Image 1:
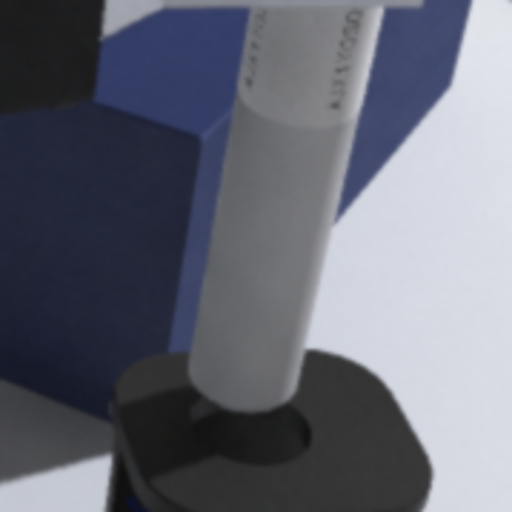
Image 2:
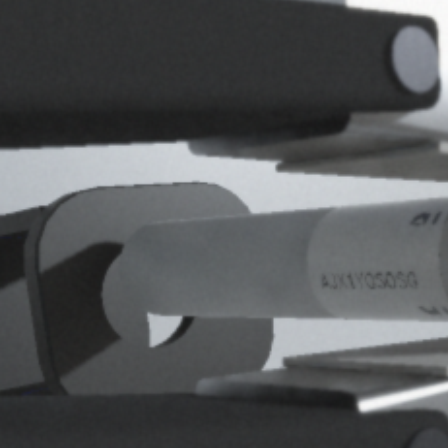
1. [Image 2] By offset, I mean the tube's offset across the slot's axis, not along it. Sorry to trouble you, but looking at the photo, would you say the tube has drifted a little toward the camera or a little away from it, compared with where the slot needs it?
toward
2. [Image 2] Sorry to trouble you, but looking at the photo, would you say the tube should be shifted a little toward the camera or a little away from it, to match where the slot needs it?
away
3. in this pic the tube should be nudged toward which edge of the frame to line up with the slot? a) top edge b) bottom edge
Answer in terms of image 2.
b
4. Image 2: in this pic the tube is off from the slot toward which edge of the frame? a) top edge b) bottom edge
a
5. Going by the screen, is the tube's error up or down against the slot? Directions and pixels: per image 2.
The error is up on the screen.
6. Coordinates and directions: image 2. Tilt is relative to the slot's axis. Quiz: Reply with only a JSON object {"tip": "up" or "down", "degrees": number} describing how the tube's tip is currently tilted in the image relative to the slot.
{"tip": "up", "degrees": 3.6}
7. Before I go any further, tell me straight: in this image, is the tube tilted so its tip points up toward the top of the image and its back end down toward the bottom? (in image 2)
Yes
